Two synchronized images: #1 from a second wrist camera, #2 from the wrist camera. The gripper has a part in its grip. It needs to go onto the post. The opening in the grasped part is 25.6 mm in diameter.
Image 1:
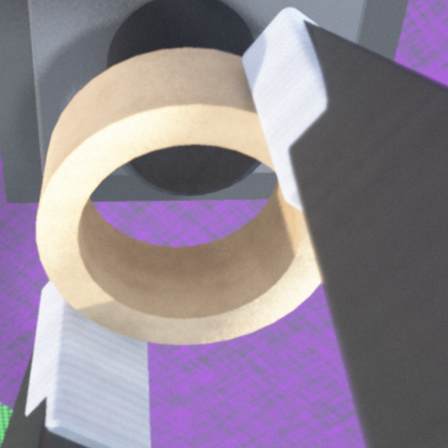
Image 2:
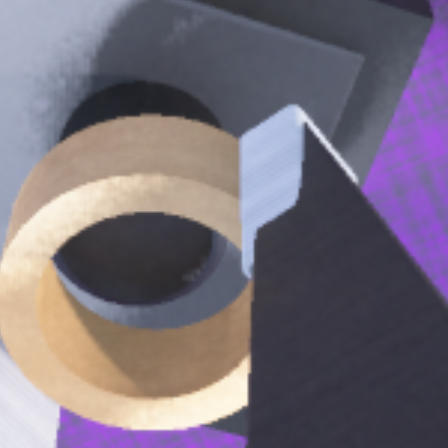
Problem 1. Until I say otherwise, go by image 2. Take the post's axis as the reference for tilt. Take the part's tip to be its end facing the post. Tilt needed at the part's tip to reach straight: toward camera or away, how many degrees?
Away, 2°
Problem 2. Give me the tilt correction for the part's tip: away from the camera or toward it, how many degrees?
Away from the camera, 2°
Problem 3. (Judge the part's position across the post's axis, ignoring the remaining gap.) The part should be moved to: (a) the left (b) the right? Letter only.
a
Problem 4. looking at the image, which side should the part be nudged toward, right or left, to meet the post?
left
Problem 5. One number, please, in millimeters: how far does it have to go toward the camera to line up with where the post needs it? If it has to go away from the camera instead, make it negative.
-2 mm
